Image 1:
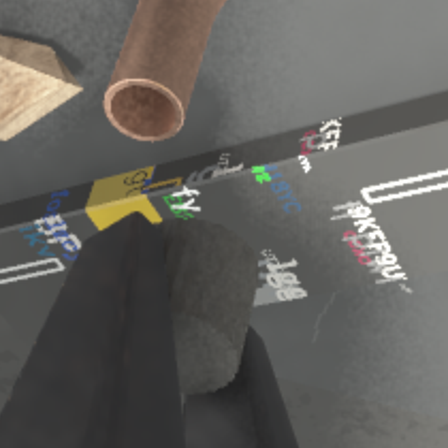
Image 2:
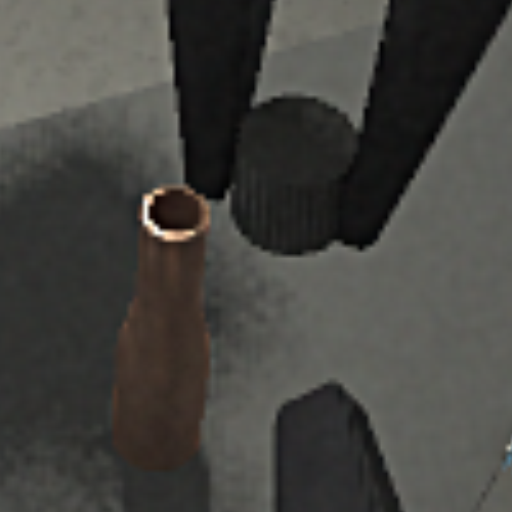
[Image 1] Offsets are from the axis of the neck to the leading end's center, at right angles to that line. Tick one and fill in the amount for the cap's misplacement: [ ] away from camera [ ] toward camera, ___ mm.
Away from camera, 12 mm
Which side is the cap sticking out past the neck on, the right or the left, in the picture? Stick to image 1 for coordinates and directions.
right
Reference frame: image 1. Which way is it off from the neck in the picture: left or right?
Right
